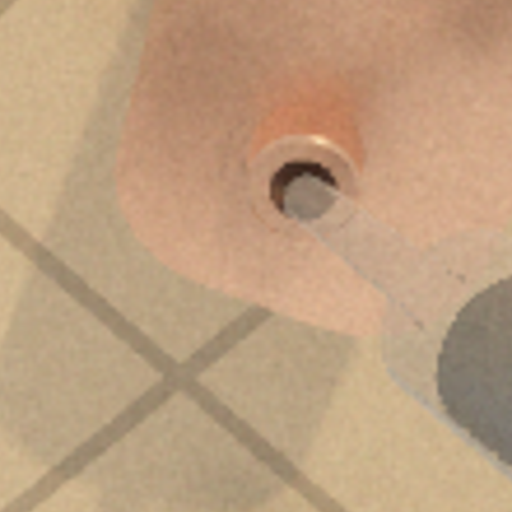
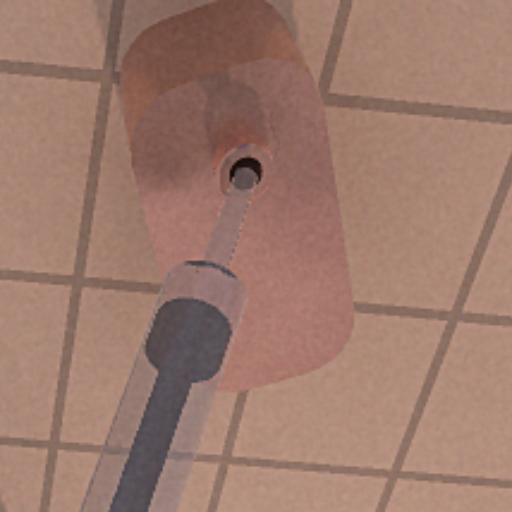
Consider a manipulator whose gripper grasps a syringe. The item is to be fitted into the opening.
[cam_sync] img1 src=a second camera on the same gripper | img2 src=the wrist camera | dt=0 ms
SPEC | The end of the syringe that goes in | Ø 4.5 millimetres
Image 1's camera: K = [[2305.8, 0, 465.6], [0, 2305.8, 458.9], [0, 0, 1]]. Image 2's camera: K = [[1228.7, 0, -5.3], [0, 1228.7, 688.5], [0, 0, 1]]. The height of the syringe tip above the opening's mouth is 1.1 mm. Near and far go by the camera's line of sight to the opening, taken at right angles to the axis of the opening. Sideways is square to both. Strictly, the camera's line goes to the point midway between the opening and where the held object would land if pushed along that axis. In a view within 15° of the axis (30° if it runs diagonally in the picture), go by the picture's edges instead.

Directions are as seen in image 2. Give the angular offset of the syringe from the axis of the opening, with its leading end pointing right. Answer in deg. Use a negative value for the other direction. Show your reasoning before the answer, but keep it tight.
Leading end at [245, 176]
50 mm back along its center line: [157, 427]
If it were straight, that would be at [296, 329]
The difference has a component of 167.7 px left
At about 7.42 px/mm, that's 167.7 / 7.42 = 22.6 mm
Its rear end leans asin(22.6 / 50) = 27° that way, so its leading end points right
So: 27
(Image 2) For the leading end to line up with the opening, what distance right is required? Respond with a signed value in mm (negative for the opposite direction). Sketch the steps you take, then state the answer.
Leading end at [245, 176], opening at [245, 173]
Gap along the axis ≈ 1.1 mm
Pushed straight in, it lands at [245, 173]
Its miss has a component of 0.9 px left
Scale that way ≈ 6.56 px/mm
Offset = 0.9 / 6.56 = 0.1 mm
So: 0.1
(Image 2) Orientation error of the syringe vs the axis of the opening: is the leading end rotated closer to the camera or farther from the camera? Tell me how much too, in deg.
14 deg closer
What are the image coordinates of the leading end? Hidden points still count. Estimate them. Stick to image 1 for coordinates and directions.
[304, 197]
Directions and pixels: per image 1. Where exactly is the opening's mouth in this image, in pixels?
[303, 190]
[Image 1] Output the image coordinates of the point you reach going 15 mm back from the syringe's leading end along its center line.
[398, 268]
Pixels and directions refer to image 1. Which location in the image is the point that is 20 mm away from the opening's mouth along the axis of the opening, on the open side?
[290, 322]
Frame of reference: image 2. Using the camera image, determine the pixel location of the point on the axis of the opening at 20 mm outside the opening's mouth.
[263, 227]
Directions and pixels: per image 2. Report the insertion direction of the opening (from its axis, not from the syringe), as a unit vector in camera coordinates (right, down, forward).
[0.01, -0.70, 0.71]
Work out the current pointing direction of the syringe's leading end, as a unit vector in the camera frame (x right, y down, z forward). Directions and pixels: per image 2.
[0.33, -0.88, 0.35]
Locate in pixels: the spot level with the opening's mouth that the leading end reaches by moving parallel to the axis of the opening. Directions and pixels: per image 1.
[305, 191]
